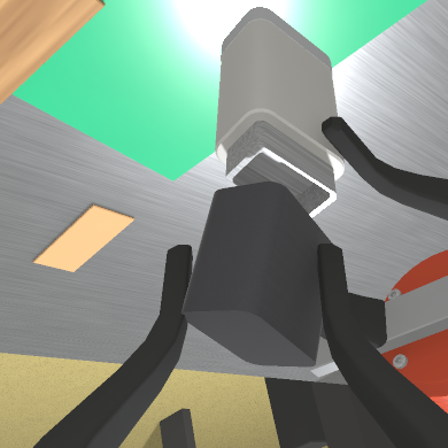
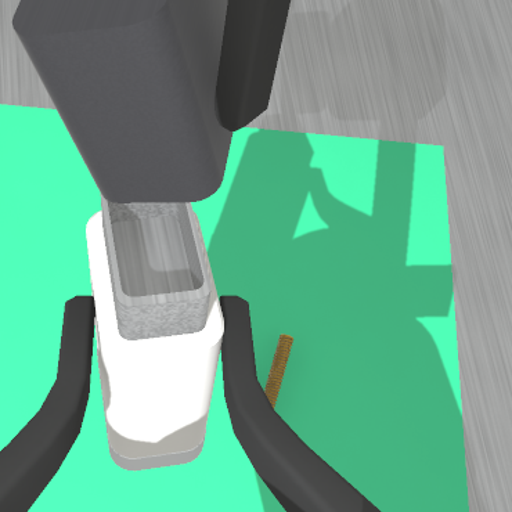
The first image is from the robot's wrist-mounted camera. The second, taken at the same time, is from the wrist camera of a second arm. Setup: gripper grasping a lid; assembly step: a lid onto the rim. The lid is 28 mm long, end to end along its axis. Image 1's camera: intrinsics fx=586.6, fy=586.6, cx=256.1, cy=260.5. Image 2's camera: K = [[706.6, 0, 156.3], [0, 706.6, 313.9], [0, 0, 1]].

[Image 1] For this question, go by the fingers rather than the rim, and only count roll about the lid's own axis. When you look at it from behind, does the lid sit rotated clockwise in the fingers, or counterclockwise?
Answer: counterclockwise
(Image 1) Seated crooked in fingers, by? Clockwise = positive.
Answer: -30°
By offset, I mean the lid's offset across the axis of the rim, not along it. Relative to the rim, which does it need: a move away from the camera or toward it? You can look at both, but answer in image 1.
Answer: away
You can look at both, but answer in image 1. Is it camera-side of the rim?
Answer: Yes.
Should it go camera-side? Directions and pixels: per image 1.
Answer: No.
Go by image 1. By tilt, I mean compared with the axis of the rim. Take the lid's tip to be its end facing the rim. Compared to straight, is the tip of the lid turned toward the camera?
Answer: Yes
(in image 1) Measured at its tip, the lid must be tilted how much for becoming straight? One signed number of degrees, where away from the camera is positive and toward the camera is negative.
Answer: +12°
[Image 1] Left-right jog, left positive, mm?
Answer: -1 mm
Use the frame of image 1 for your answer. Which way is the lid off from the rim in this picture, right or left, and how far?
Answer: Left, 1 mm
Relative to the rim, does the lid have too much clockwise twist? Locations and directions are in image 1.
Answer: Yes.
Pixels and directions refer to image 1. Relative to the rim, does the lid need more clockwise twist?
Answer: No.
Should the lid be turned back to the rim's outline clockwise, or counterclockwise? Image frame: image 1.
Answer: counterclockwise
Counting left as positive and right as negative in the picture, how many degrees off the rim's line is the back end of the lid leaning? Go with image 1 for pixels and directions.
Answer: 12°
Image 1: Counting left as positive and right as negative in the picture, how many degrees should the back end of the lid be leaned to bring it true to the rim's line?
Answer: -12°
